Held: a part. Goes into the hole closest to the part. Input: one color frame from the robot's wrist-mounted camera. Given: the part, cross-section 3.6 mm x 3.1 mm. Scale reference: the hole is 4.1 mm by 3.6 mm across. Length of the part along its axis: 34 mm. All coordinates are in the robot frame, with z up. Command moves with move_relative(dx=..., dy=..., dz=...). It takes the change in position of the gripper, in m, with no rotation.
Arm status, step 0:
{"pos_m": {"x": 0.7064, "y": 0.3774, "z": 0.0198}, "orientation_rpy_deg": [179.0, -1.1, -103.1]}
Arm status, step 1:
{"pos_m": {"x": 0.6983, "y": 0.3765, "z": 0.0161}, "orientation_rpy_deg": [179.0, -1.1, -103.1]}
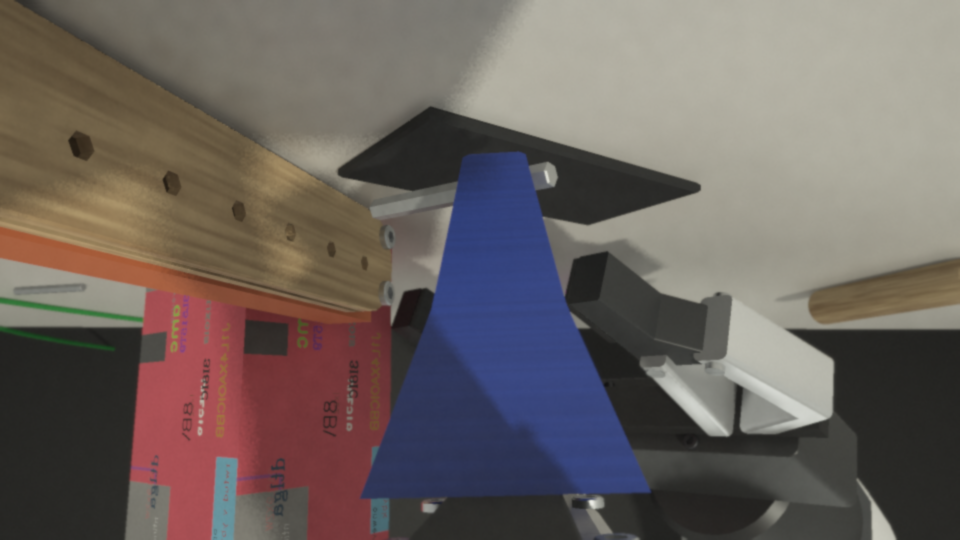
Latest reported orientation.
[179.0, -1.1, -103.1]
